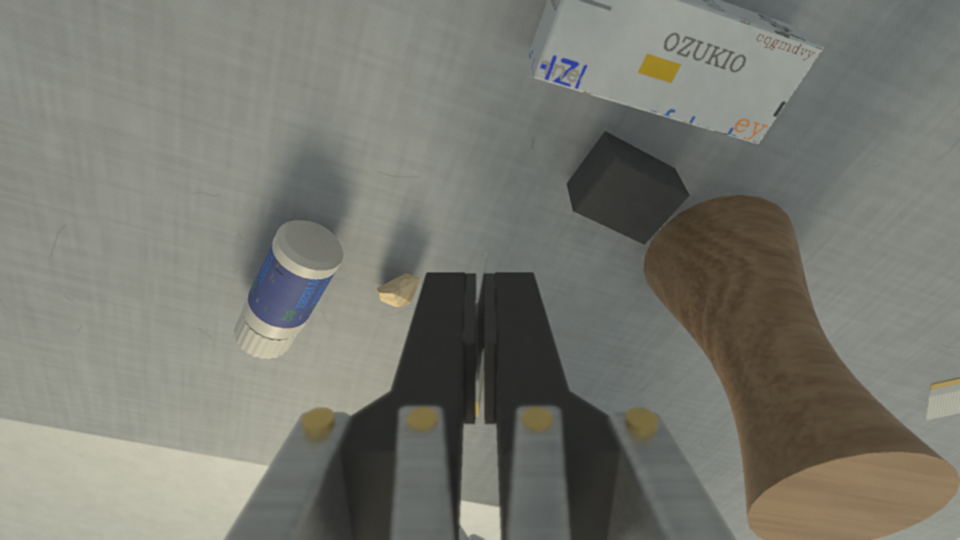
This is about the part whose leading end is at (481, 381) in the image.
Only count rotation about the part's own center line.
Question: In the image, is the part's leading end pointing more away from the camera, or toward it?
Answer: Away
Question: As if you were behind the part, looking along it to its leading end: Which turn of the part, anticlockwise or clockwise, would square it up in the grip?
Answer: Anticlockwise
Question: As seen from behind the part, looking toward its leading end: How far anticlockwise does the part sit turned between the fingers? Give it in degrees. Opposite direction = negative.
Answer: -5
